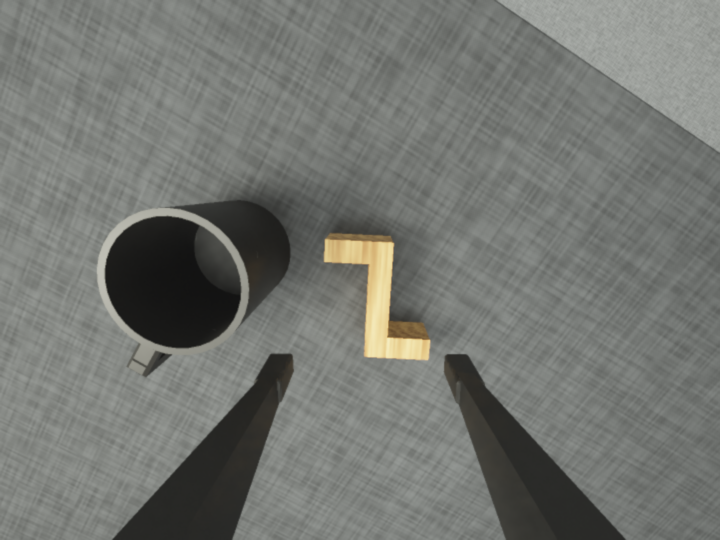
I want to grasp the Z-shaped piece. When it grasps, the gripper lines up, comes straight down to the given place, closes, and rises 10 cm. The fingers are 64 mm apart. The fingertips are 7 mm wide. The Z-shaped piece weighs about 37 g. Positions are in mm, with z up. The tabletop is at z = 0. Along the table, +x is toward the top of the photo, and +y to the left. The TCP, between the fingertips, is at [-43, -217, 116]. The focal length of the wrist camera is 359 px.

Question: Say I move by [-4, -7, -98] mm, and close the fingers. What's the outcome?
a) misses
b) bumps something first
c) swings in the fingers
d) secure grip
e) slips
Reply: d

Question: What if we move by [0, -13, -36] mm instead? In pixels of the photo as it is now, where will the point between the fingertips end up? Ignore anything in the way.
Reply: [392, 331]

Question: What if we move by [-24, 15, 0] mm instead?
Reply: [333, 413]

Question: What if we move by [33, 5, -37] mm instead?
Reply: [359, 269]

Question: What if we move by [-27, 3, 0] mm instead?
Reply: [362, 420]

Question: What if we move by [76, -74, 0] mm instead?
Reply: [568, 180]

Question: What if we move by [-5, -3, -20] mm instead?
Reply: [373, 353]

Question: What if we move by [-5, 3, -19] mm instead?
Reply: [362, 353]

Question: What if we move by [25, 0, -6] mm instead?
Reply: [368, 303]
